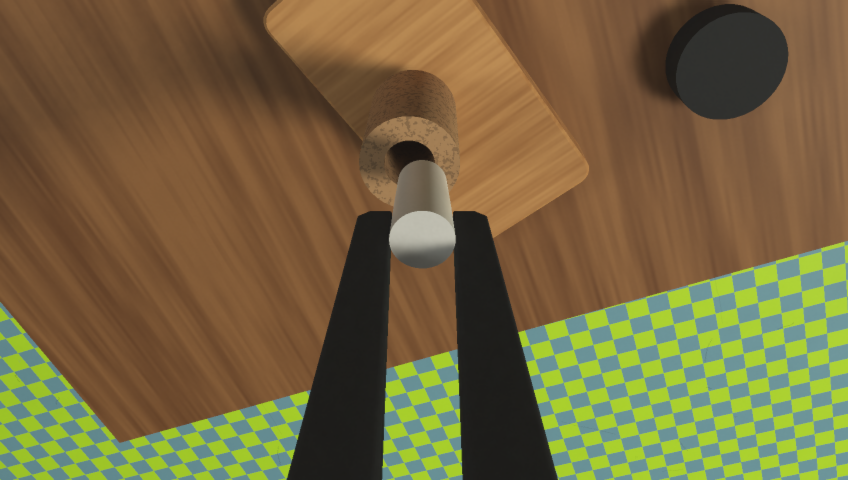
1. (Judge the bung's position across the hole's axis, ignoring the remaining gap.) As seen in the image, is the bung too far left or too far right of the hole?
Too far right
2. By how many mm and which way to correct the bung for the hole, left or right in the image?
3.6 mm left
